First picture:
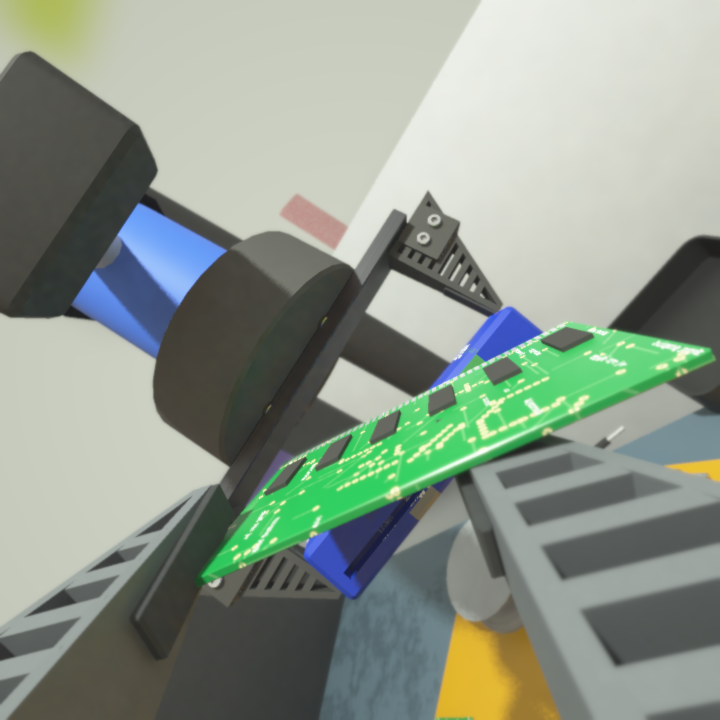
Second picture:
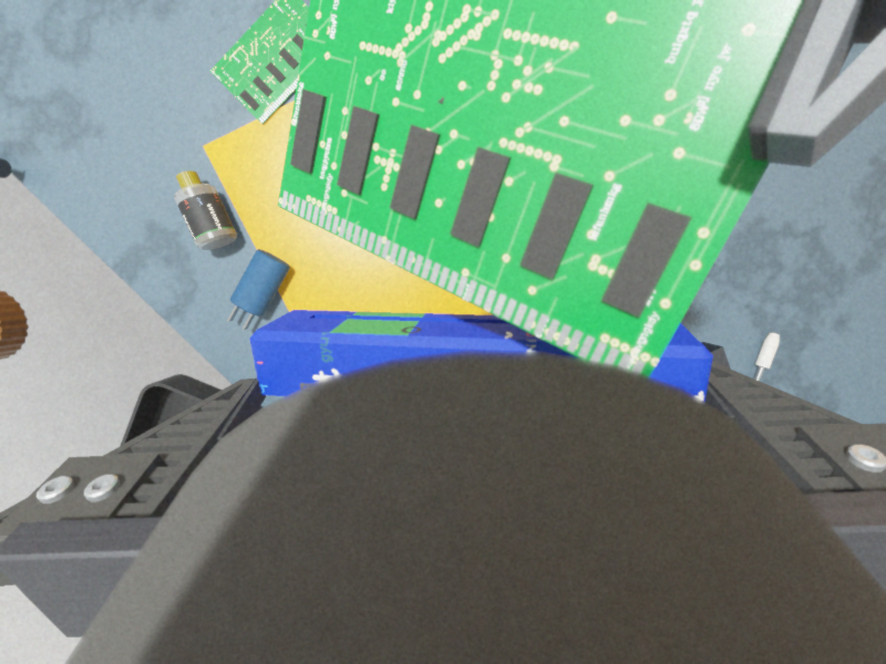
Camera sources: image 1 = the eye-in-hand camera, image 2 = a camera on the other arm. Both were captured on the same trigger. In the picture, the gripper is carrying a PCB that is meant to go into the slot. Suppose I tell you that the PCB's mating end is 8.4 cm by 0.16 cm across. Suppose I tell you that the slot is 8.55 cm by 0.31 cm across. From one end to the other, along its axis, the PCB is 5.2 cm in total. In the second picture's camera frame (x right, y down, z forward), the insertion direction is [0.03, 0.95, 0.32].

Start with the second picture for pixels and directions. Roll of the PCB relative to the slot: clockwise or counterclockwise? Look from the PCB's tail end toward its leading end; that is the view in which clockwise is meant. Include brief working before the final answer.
Across its leading end, its midline runs from (285, 209) to (630, 382)
Matched to the slot, that would run from (234, 209) to (627, 353)
So it's rolled about 21° clockwise
=> clockwise
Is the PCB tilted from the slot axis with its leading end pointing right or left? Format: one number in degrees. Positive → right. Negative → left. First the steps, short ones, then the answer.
Leading end at (425, 279)
30 mm back along its center line: (477, 111)
If it were straight, that would be at (417, 103)
The difference has a component of 59.7 px right
At about 6.02 px/mm, that's 59.7 / 6.02 = 9.9 mm
Its tail end leans asin(9.9 / 30) = 19° that way, so its leading end points left
=> -19
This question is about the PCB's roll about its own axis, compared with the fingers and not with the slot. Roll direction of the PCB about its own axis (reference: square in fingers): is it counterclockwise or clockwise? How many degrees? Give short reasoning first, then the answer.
Across its leading end, its midline runs from (285, 209) to (630, 382)
Square in the fingers, that would run from (315, 212) to (616, 395)
So it's rolled about 12° counterclockwise
=> counterclockwise, 12°
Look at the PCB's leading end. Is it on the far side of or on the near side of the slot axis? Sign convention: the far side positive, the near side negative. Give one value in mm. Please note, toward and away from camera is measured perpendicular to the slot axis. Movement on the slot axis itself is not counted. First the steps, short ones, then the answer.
The second picture: leading end at (425, 279), slot at (477, 320)
The first picture: leading end at (415, 400), slot at (439, 460)
Let g be the gap along the axis, d the offset away from the second picture's camera, and s the offset to the right in the second picture
s ≈ -10.8 mm
In the second picture it looks 8.0 mm out along the axis: 0.95 g + 0.31 d + 0.02 s = 8.0
In the first picture it looks -13.2 mm out along the axis: 0.27 g + 0.96 d + 0.02 s = -13.2
Solving: g = 14.4 mm, d = -17.6 mm
=> -17.6
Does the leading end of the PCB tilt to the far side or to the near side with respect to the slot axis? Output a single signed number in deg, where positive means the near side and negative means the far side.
-3
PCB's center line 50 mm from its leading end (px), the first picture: (401, 487)
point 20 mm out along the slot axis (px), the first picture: (459, 472)
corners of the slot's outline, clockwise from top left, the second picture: (311, 317), (316, 314), (664, 324), (668, 328)
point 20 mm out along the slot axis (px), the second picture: (476, 235)
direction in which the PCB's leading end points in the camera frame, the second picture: [-0.30, 0.88, 0.36]
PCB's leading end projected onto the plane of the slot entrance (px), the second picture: (428, 348)
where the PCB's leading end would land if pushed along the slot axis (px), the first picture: (407, 400)
